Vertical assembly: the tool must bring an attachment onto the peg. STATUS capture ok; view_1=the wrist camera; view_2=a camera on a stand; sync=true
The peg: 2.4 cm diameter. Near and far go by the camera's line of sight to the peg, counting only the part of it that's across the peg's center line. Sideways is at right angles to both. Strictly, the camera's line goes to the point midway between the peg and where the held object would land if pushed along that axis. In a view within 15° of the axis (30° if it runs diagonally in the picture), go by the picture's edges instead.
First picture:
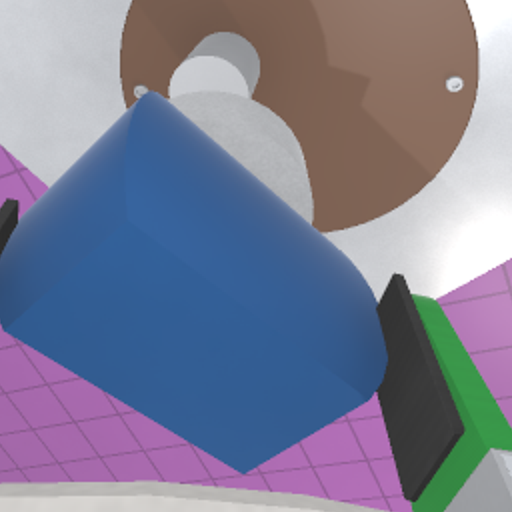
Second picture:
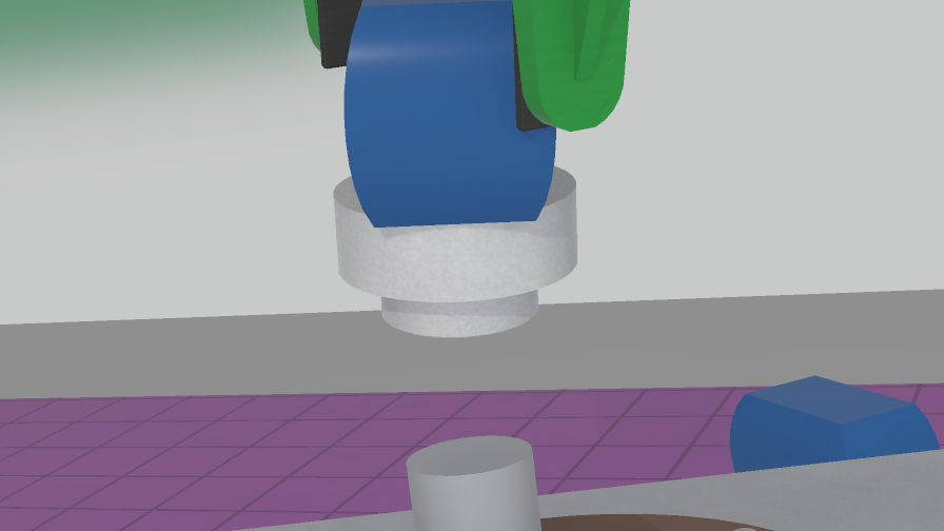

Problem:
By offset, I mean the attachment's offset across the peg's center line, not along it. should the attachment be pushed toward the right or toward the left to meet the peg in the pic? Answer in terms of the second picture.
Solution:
toward the left
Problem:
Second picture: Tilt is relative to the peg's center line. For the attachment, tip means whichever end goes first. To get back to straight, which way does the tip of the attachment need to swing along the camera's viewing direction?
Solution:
Toward the camera
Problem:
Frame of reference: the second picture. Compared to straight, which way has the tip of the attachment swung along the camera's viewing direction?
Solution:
Away from the camera
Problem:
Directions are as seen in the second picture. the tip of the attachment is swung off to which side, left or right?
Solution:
left
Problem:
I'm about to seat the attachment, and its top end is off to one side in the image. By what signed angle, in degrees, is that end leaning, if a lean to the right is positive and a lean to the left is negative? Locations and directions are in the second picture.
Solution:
4°
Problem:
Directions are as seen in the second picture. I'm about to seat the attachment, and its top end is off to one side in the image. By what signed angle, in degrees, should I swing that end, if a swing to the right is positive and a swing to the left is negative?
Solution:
-4°
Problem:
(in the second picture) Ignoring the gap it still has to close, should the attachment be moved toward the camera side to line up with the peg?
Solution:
No
